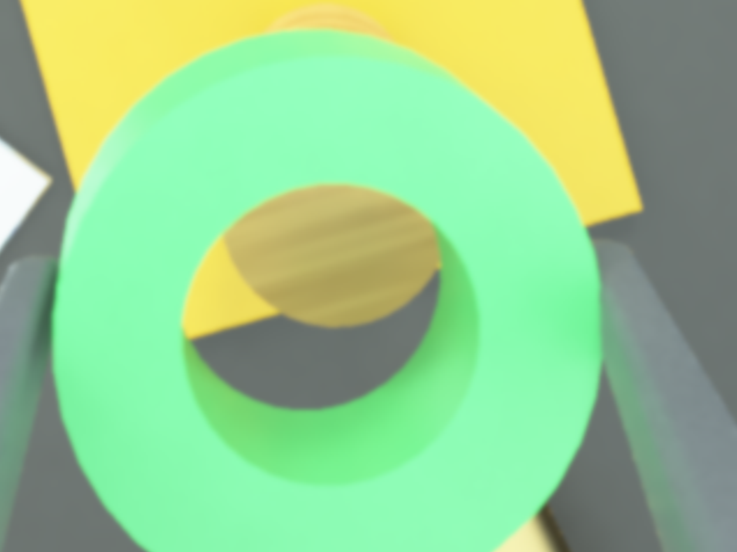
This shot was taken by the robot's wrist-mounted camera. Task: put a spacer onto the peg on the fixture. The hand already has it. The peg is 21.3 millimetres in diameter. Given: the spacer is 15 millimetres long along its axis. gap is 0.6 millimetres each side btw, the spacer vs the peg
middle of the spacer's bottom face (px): [308, 275]
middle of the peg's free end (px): [335, 209]
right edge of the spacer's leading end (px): [550, 269]
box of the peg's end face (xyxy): [220, 94, 451, 325]
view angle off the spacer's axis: 17 deg
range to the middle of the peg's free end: 16.0 cm
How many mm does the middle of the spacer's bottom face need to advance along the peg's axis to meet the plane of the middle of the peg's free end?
Can't tell exactly from nearly end-on: probably 2 to 19 mm. A side view would settle it.
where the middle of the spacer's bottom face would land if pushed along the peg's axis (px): [308, 233]
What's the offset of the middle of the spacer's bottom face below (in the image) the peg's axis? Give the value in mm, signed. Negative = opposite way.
2
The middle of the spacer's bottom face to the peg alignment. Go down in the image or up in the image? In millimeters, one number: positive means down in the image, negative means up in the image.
-2
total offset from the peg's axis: 3 mm
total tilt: 6 deg
